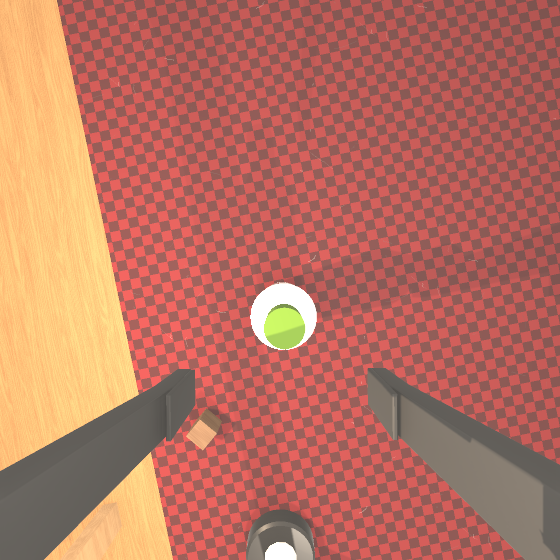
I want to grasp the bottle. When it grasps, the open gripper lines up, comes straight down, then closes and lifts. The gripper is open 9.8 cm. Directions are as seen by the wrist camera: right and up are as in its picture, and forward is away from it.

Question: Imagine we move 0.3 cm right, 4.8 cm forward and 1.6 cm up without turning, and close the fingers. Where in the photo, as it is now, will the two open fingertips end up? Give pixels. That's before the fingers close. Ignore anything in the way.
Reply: [220, 339] and [349, 338]

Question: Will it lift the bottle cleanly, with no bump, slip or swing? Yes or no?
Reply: Yes

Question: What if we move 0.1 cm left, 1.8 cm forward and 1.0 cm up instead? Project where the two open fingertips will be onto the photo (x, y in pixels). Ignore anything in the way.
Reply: [203, 359] and [356, 358]

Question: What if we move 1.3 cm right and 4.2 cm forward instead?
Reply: [231, 362] and [365, 362]
